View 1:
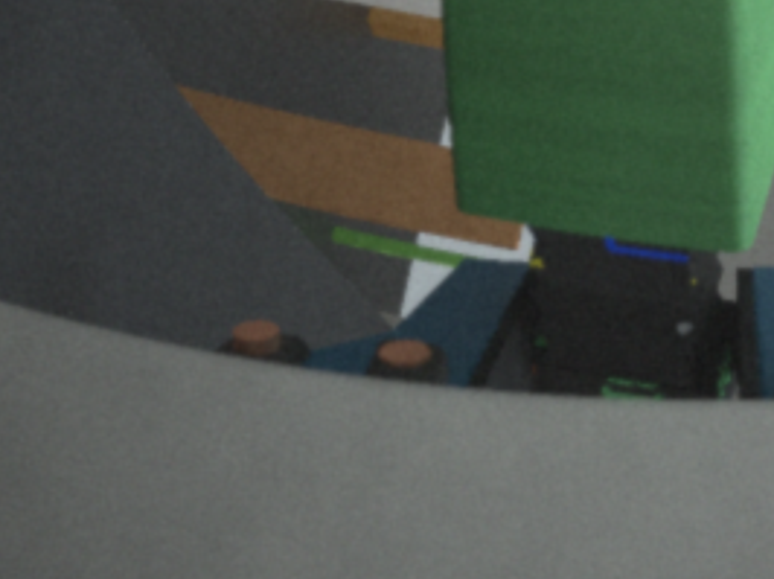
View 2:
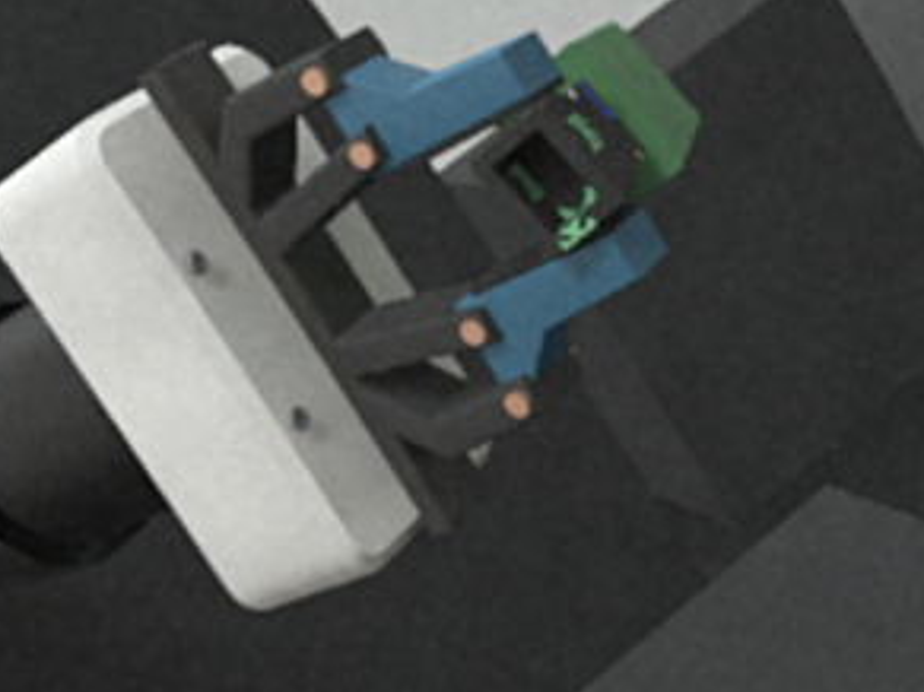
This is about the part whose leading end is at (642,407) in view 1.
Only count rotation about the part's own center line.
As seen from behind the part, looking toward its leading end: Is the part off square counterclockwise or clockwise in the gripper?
clockwise

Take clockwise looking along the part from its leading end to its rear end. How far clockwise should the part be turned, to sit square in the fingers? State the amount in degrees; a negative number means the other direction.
11

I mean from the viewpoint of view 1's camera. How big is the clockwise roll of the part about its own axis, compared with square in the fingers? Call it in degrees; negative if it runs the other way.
11
